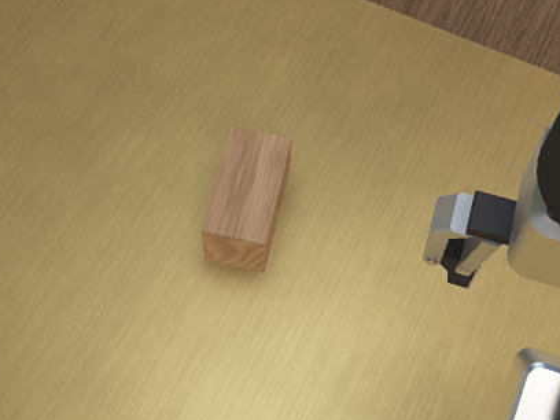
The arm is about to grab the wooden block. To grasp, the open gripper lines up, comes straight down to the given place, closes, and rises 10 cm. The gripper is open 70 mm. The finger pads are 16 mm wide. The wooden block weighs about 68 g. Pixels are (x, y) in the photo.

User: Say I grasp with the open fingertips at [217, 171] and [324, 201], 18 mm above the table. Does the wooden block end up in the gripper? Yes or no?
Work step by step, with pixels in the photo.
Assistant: Way in: clear.
The fingers overlap it by 22 mm from their tips.
Width at the pads: 38 mm
Once gripped, the pads press on it head-on.
Weight: about 68 g
Center of mass: [247, 199], 14 mm horizontally from the middle of where it's gripped
The pads can hold that.
Answer: Yes
